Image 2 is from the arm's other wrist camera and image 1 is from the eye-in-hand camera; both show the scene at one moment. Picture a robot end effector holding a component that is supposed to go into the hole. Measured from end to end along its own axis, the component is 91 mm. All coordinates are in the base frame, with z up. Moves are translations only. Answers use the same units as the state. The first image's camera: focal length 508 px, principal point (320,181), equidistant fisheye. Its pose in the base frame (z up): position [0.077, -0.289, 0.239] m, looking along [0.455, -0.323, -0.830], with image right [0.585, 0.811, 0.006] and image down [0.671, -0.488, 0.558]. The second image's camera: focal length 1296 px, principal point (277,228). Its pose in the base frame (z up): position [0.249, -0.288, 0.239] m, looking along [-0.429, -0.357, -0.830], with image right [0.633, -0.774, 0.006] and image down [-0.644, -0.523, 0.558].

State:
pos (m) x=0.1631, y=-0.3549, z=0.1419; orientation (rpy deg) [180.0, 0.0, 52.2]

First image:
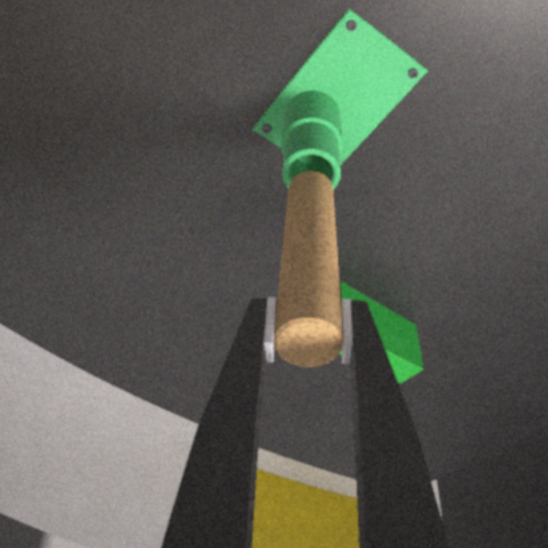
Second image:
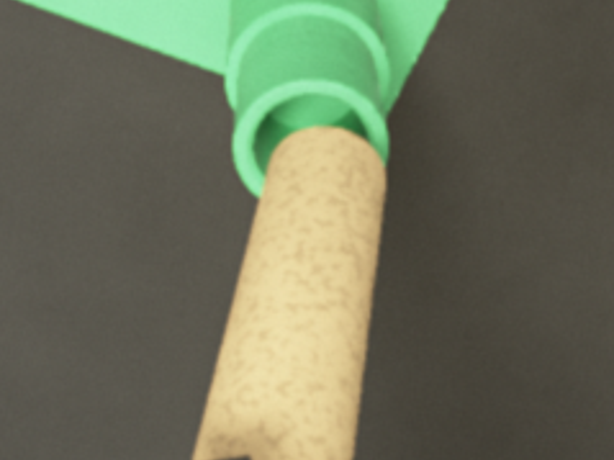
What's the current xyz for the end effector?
x=0.1631, y=-0.3549, z=0.1419
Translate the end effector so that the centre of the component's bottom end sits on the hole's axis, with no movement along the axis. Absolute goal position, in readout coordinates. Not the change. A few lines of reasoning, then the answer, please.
Now at x=0.1631, y=-0.3549, z=0.1419
Move by x=-0.0018, y=0.0015, z=0.0000
x: 0.1631 - 0.0018 = 0.1613
y: -0.3549 + 0.0015 = -0.3534
z: 0.1419 + 0.0000 = 0.1419
=> x=0.1613, y=-0.3534, z=0.1419
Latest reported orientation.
[180.0, 0.0, 52.2]
